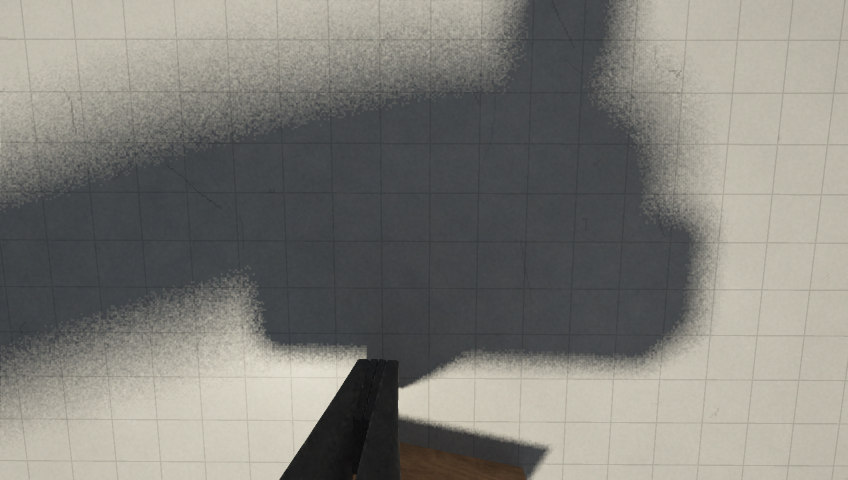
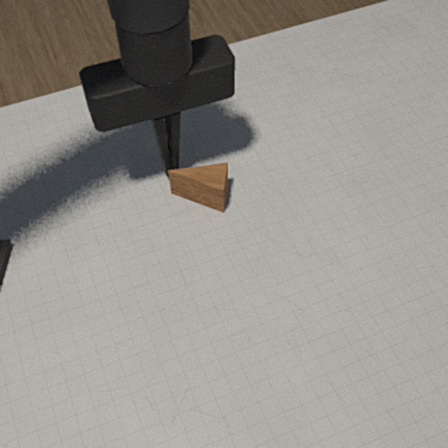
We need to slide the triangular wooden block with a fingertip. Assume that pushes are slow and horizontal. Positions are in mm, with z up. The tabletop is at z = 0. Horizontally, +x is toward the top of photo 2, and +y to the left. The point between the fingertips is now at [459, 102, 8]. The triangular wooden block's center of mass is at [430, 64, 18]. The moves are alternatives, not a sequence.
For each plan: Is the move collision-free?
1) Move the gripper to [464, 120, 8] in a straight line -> Yes.
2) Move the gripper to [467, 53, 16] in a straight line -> Yes.
